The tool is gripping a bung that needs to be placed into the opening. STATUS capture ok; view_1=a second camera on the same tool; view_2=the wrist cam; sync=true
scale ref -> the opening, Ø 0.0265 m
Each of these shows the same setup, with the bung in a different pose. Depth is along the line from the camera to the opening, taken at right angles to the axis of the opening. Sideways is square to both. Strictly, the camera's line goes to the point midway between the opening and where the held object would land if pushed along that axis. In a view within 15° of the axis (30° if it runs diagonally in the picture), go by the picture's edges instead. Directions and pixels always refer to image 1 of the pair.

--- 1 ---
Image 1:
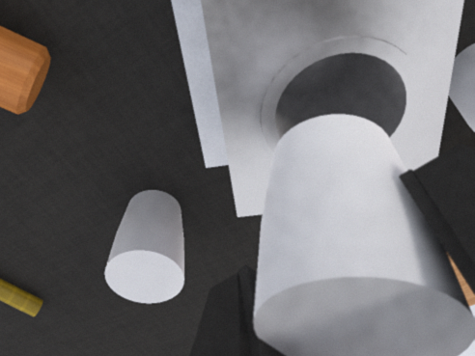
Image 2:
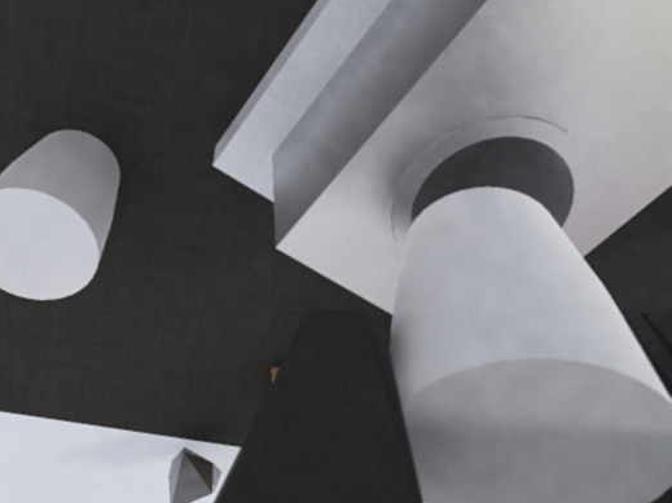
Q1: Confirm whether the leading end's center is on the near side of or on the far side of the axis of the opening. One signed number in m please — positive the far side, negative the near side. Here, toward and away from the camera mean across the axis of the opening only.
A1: 0.0018

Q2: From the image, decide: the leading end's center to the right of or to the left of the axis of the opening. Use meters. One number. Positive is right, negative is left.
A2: -0.0053
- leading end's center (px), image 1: (330, 159)
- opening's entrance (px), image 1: (339, 113)
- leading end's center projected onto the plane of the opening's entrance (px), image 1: (318, 130)

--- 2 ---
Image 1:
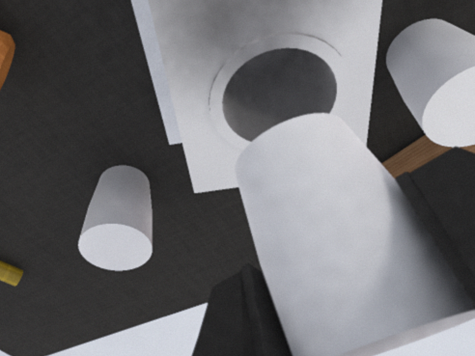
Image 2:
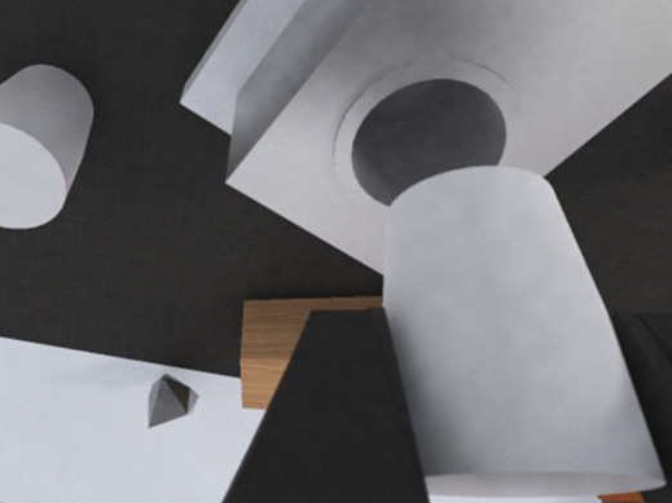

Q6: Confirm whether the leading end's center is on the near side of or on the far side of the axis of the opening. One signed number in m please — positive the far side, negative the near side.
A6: -0.0034

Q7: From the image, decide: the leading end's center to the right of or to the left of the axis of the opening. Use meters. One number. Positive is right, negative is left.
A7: -0.0012
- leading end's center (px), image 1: (289, 153)
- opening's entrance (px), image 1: (278, 100)
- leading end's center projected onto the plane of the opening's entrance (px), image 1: (269, 91)

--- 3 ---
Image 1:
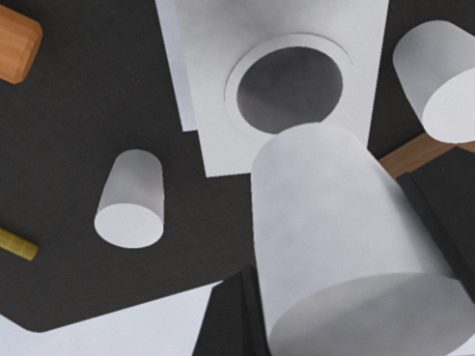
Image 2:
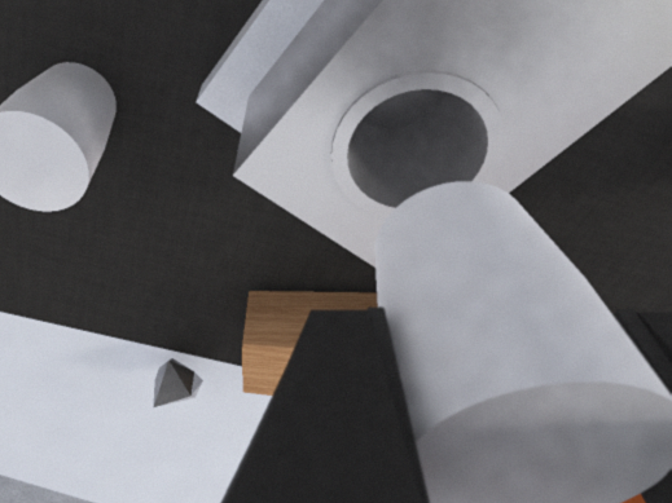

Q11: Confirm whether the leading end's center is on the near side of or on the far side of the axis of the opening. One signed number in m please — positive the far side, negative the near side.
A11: -0.0023

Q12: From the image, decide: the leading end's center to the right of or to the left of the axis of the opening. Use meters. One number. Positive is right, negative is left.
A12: -0.0008
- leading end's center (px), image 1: (306, 168)
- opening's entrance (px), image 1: (288, 94)
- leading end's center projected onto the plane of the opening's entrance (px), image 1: (283, 88)

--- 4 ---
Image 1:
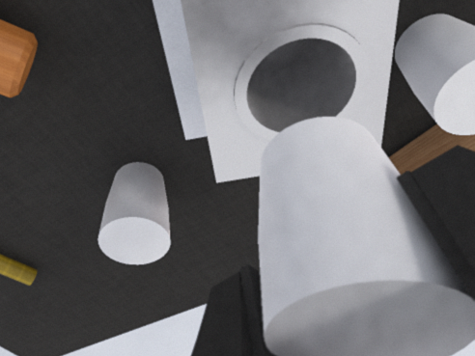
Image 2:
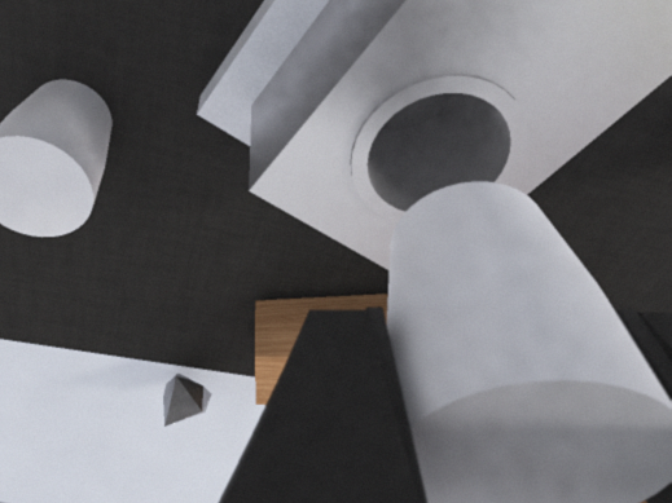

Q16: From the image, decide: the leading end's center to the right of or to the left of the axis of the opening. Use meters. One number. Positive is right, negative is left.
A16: -0.0032
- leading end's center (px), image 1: (316, 161)
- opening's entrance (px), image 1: (300, 89)
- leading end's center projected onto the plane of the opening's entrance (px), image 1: (286, 92)

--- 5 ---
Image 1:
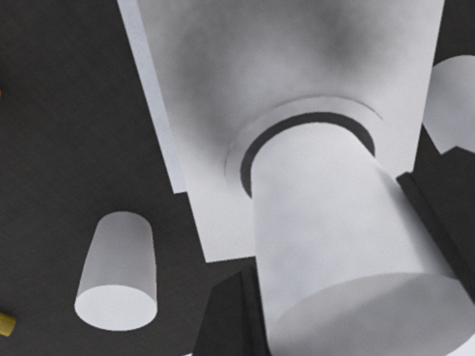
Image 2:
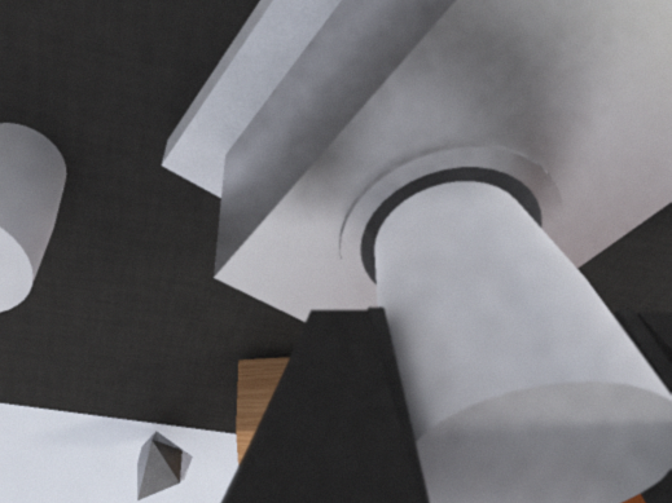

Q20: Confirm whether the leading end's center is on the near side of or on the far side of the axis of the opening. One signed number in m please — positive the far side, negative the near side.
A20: 0.0000

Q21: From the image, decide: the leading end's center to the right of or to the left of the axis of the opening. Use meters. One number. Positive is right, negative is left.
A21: -0.0001
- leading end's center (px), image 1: (306, 168)
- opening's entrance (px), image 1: (306, 167)
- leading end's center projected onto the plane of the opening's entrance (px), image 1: (306, 168)

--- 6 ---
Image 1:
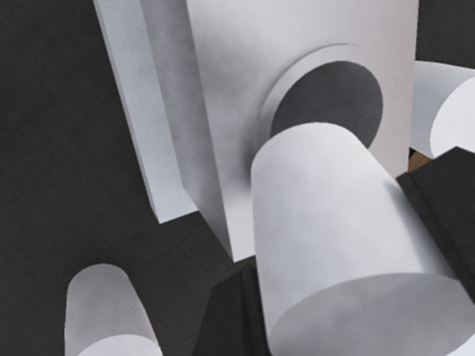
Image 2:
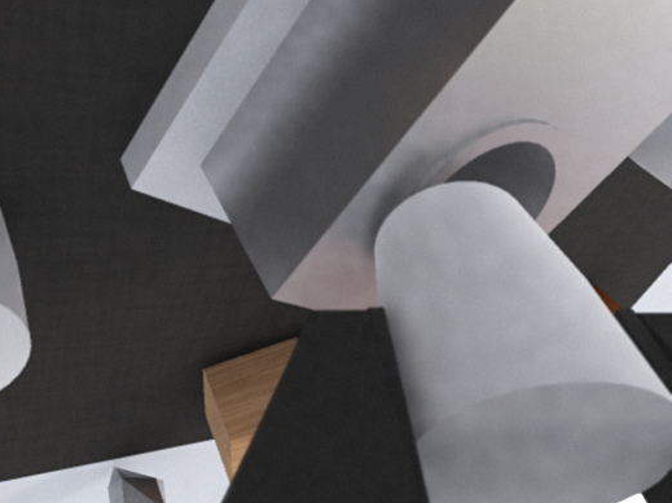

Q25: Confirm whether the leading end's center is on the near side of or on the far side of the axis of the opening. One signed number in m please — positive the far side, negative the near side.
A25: -0.0018

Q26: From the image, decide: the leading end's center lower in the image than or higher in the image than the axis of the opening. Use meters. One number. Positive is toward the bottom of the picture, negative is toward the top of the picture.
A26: 0.0095
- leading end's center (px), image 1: (306, 168)
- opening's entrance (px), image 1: (328, 125)
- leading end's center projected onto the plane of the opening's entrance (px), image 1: (294, 160)
